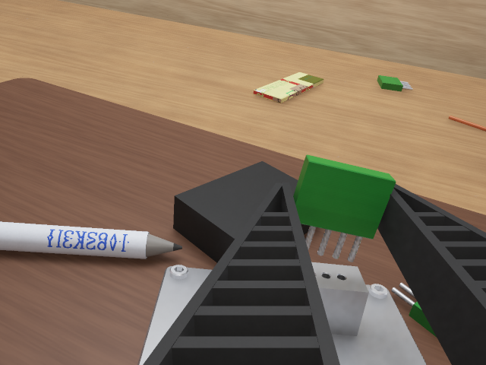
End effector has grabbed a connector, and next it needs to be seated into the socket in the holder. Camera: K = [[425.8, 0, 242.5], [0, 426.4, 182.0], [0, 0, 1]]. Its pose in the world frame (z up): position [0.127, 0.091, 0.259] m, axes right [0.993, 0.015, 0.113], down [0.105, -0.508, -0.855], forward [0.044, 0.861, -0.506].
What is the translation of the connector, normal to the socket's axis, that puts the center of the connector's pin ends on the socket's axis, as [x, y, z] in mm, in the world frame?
[-1.6, -0.1, 0.0]
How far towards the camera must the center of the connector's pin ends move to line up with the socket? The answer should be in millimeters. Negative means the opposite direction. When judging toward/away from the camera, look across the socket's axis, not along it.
0.5
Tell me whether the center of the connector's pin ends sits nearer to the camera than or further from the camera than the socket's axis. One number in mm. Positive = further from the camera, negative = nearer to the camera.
0.5
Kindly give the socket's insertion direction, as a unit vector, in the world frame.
[0.00, -0.14, -0.99]
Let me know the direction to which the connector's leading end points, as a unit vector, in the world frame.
[-0.12, -0.15, -0.98]
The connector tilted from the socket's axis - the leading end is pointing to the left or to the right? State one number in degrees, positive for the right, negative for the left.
-7
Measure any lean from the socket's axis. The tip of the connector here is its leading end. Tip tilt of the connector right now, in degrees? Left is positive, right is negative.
+7°
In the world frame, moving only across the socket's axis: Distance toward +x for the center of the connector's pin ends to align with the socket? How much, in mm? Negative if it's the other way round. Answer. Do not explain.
-1.6
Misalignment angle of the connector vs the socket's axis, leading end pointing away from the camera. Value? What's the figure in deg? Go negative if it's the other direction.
-3
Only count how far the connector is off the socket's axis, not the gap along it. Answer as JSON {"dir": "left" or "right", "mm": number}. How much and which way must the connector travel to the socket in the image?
{"dir": "left", "mm": 1.5}
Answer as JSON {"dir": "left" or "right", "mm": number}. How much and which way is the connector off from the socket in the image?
{"dir": "right", "mm": 1.5}
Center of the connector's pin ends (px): [320, 254]
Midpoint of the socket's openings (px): [310, 273]
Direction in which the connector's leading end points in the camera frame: [-0.23, 0.90, 0.36]
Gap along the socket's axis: 7.7 mm
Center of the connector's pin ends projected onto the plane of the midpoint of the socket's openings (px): [315, 274]
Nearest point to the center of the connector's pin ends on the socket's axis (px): [315, 253]
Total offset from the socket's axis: 1.6 mm
